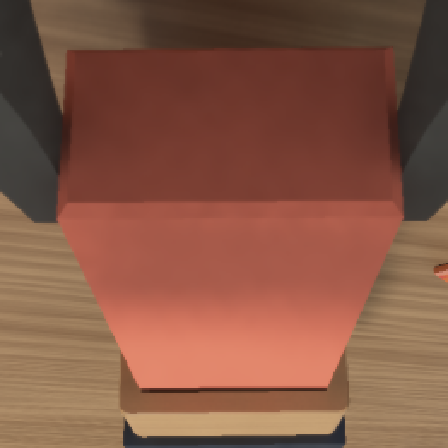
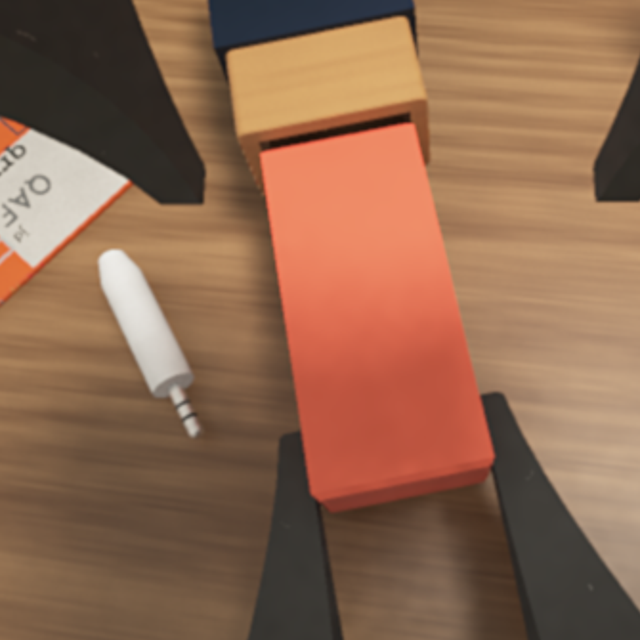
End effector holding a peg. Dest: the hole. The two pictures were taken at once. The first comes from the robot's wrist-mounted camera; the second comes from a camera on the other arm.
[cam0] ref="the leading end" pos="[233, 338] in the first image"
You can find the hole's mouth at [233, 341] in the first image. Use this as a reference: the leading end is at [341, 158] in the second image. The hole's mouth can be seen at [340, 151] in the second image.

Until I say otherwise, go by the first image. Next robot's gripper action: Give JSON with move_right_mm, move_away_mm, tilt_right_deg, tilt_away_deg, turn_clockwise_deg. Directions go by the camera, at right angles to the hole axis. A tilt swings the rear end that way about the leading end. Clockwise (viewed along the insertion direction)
{"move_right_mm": 0.0, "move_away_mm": -0.1, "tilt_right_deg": 0, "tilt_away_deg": 0, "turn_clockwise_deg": -1}
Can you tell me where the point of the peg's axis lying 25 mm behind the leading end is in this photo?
[232, 294]
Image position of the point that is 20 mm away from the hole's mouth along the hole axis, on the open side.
[232, 308]
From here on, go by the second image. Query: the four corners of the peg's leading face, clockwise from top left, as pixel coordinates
[266, 151], [407, 123], [409, 165], [281, 190]
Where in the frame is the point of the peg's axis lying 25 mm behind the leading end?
[360, 253]
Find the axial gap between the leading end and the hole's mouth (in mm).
1.9
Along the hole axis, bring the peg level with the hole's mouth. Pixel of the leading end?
[340, 151]
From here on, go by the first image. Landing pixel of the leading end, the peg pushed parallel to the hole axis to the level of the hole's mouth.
[233, 341]
